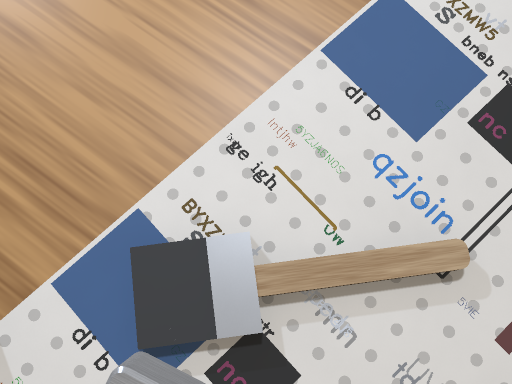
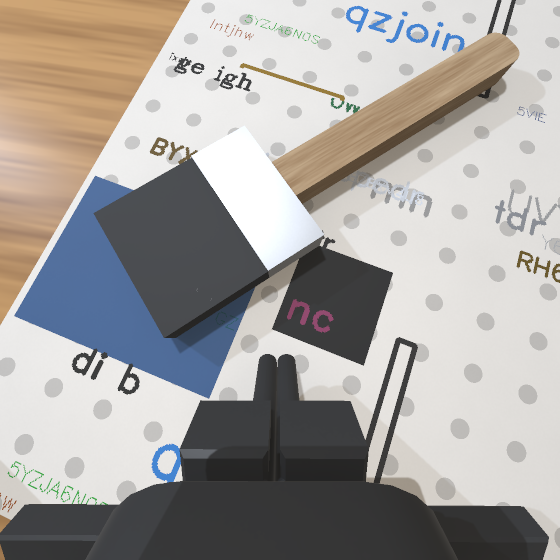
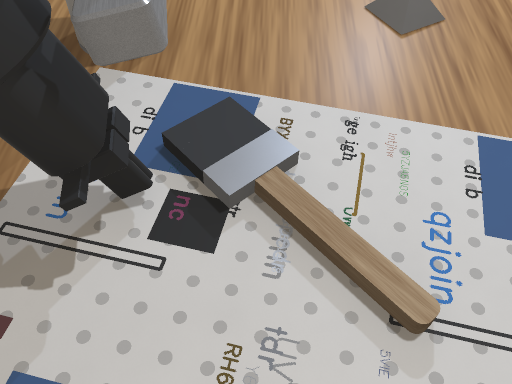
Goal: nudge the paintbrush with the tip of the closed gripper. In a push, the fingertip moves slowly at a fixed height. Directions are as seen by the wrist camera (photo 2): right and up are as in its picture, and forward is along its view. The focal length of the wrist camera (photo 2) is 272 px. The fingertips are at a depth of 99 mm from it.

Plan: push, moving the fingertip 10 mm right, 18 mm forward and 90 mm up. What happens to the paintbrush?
It slides along with almost no turn.

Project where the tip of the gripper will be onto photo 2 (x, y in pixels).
(301, 157)
